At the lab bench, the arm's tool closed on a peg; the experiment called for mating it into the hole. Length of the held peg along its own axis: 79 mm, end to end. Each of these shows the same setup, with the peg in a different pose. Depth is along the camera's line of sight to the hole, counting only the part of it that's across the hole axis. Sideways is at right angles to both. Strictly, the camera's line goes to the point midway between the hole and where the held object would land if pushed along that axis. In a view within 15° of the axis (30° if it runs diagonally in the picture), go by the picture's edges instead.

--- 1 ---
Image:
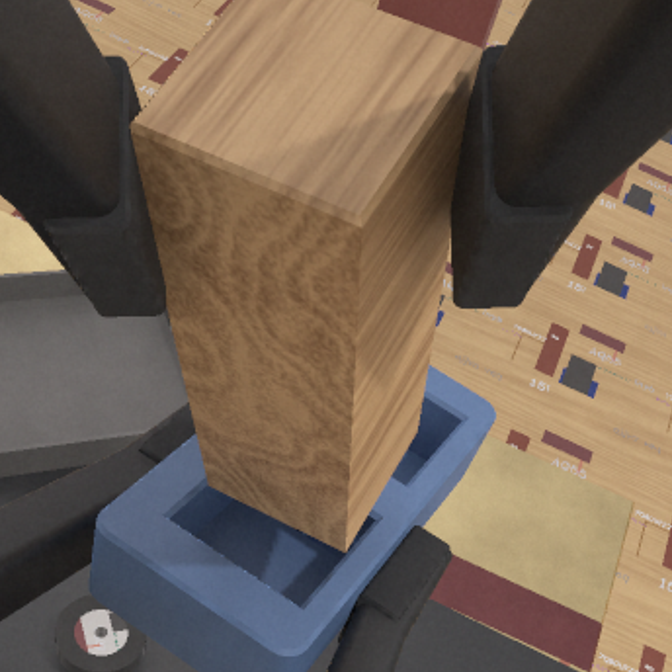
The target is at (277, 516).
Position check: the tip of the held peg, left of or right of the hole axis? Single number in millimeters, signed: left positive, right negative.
-3
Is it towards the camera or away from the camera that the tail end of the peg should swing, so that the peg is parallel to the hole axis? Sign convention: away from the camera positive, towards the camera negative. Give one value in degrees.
19

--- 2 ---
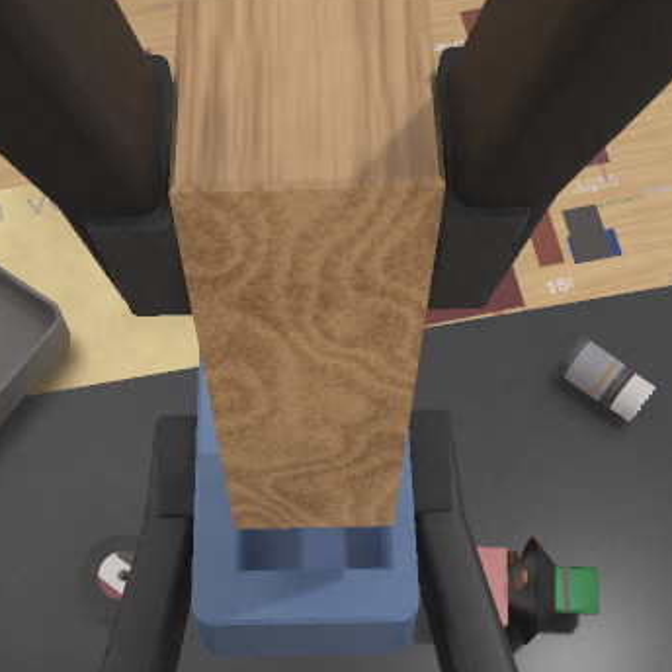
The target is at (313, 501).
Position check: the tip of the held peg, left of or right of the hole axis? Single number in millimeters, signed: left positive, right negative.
0
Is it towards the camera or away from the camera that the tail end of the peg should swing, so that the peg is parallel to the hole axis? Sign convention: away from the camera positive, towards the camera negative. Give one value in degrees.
0

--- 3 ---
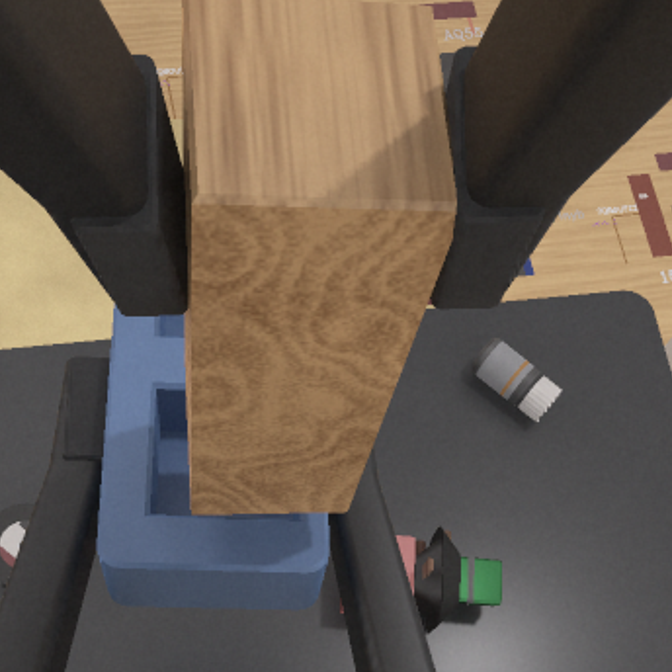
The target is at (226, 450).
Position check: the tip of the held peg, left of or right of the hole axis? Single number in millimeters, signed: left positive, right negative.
-8
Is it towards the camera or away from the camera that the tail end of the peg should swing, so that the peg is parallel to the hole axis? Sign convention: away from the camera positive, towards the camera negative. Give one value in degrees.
4

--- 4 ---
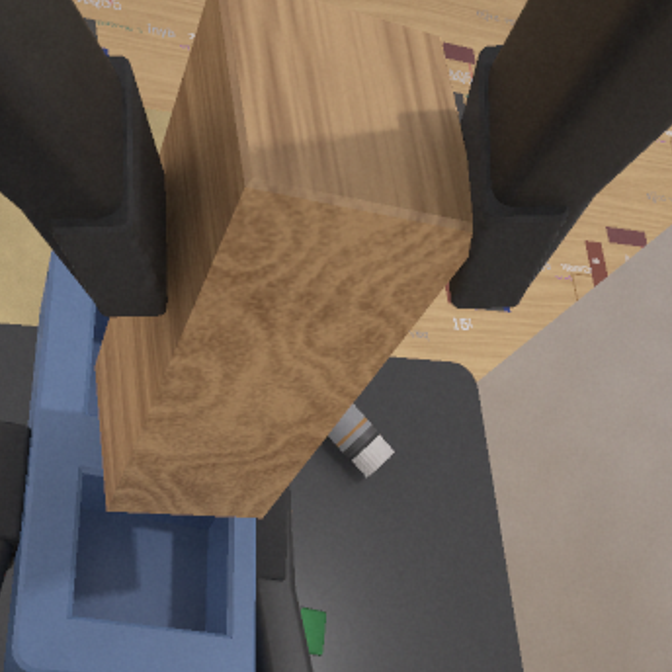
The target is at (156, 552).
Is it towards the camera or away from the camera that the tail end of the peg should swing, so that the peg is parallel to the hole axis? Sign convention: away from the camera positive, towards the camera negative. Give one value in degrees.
0

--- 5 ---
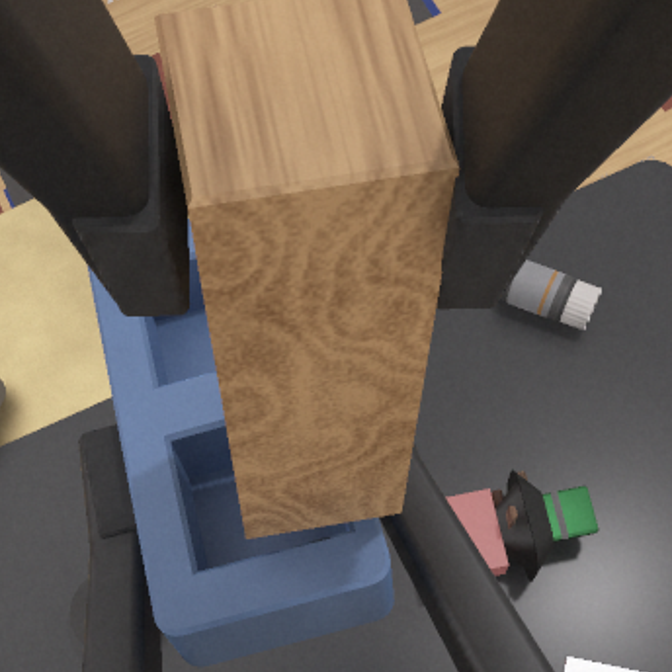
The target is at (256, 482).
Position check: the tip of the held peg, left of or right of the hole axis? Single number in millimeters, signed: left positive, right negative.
-11

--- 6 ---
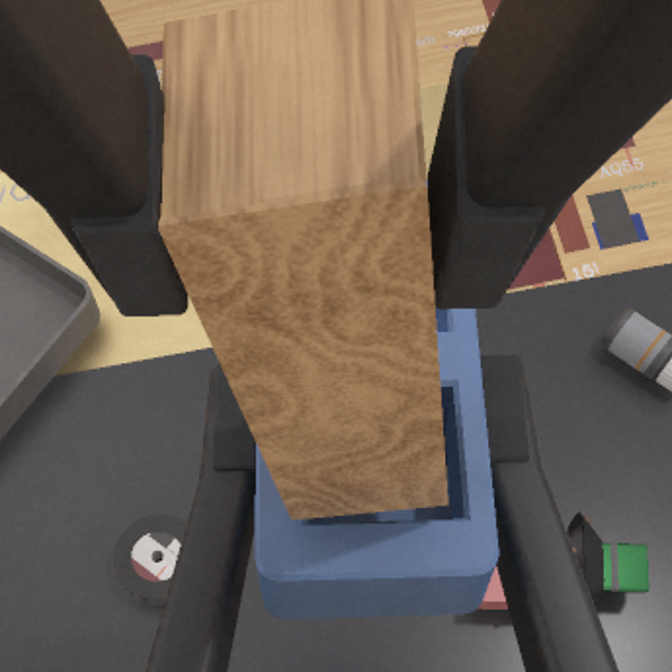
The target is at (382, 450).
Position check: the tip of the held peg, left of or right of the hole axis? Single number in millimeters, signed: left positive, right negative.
3
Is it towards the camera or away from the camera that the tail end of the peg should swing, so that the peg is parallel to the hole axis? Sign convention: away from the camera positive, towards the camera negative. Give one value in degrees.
4

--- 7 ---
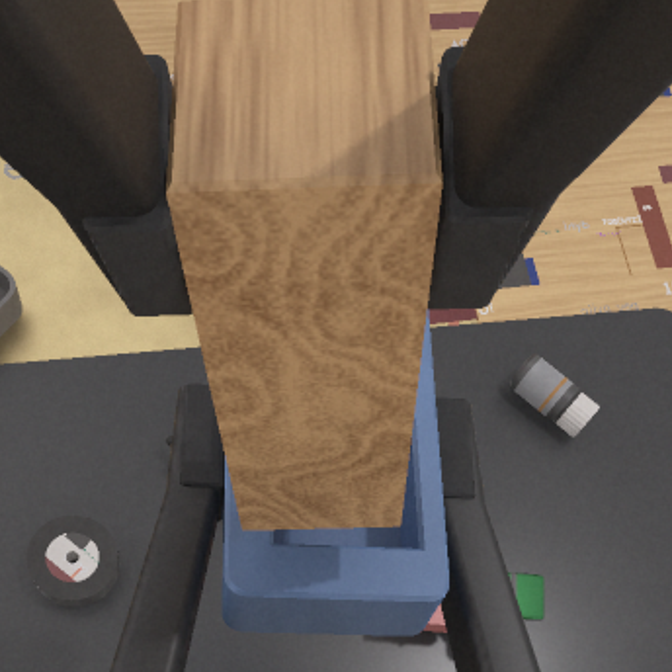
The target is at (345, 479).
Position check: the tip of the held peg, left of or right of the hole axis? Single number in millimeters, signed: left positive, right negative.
6
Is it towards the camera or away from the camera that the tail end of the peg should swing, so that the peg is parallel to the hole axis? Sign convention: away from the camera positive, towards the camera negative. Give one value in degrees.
2

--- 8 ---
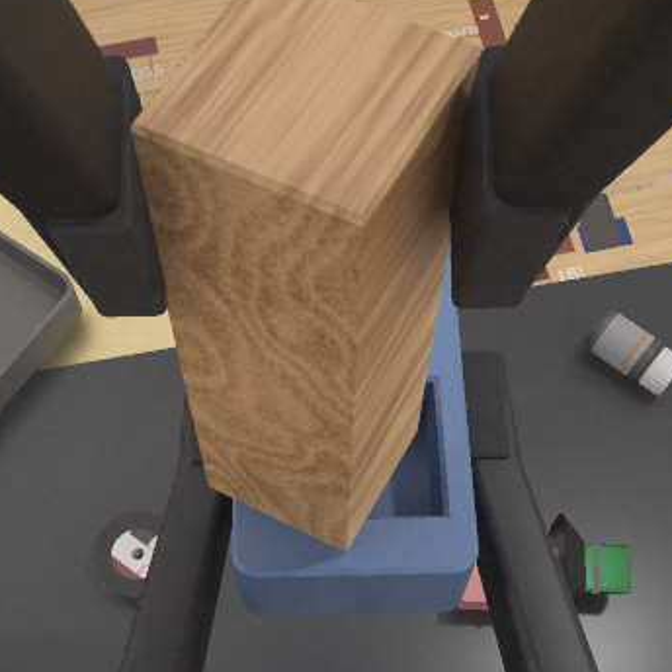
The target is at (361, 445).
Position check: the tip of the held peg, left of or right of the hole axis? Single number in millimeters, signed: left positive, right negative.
9
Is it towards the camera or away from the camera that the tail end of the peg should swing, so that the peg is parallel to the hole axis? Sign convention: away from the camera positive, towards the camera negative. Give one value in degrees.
0
